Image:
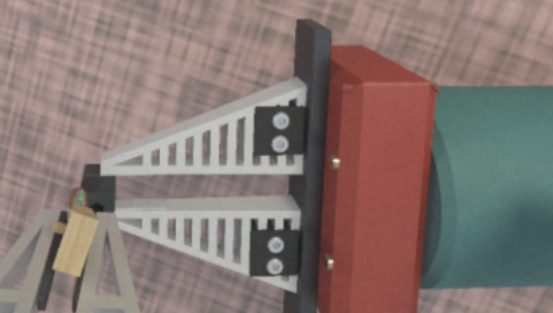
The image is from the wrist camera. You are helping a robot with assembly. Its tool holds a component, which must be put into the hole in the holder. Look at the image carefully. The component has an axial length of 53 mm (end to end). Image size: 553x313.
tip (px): [77, 194]
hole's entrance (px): [96, 210]
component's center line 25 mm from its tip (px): [77, 214]
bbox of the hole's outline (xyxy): [88, 202, 103, 218]
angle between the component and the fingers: 29°
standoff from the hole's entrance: 1.5 mm
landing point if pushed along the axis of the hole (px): [78, 192]
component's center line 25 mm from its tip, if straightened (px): [69, 237]
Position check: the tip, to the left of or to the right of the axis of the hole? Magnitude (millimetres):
6.6 mm left
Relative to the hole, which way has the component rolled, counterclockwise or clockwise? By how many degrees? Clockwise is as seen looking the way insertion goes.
20° clockwise
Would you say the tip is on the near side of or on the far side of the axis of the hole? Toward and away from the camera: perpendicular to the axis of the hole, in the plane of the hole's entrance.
near side
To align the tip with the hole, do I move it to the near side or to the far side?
far side
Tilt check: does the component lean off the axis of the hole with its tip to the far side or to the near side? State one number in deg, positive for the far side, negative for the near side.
15
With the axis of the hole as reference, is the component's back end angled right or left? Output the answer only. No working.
right
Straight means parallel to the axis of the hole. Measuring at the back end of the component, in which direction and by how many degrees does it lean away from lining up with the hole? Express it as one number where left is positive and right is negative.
-3°
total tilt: 16°
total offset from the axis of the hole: 8.4 mm
